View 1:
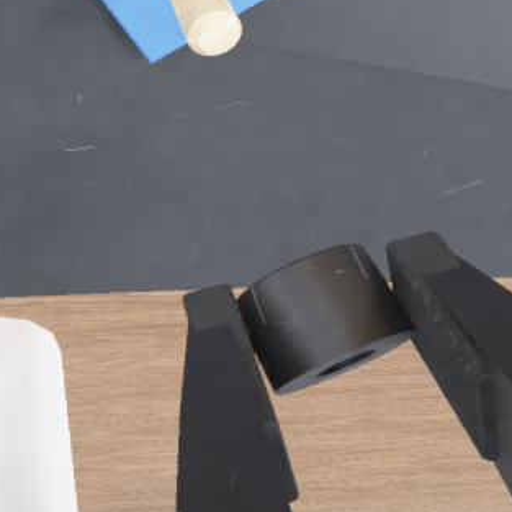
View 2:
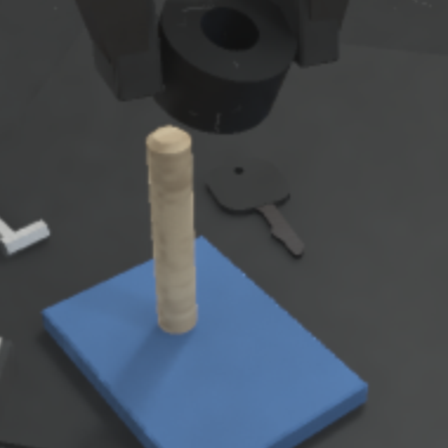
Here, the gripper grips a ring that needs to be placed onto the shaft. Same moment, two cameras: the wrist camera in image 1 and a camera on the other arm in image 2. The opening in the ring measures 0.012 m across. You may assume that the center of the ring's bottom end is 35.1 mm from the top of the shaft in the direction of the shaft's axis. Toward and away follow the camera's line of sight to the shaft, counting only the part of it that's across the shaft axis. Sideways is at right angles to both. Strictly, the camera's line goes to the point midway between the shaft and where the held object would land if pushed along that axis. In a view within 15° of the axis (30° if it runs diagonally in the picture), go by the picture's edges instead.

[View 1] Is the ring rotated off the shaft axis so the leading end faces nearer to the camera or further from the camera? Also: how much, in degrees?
nearer, 20 degrees
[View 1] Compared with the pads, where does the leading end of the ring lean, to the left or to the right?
left
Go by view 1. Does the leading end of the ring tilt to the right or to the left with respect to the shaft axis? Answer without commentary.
left
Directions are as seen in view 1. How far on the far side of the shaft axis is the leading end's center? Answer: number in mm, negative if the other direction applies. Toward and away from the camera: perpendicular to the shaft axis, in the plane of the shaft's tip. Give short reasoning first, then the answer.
View 1: leading end at x=297, y=278, shaft at x=217, y=39
View 2: leading end at x=210, y=83, shaft at x=168, y=134
Let g be the gap along the axis, d the offset away from view 1's camera, and s the offset to the right in view 1
s ≈ -5.2 mm
In view 1 it looks 48.5 mm out along the axis: 0.63 g + 0.77 d + 0.02 s = 48.5
In view 2 it looks 10.3 mm out along the axis: 0.83 g - 0.51 d + 0.23 s = 10.3
Solving: g = 35.0 mm, d = 34.5 mm
So: 34.5
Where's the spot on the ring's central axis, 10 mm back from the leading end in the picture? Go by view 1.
x=326, y=329
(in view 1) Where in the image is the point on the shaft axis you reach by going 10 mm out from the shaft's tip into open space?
x=231, y=68
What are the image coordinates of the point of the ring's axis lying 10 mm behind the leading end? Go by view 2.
x=222, y=50
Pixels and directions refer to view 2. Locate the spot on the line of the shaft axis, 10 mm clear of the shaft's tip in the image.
x=166, y=101
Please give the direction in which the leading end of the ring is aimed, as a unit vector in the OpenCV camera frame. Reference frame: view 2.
[-0.29, 0.59, 0.75]
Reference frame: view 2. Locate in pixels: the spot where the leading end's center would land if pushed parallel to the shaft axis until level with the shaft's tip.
x=212, y=214
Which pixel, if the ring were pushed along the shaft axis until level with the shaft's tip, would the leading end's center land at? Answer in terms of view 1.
x=241, y=151
